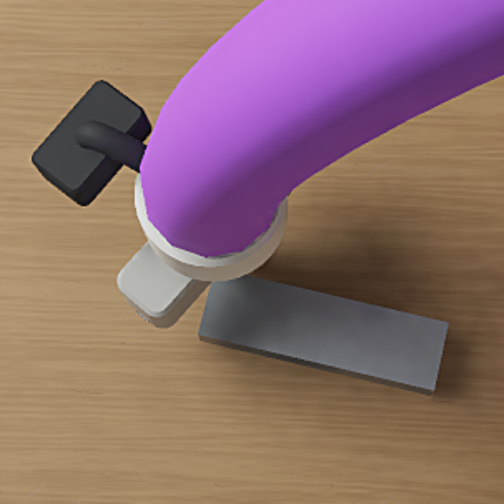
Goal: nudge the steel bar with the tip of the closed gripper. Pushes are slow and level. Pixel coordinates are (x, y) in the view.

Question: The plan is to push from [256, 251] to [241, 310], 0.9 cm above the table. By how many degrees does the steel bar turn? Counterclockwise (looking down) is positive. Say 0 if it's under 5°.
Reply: 19
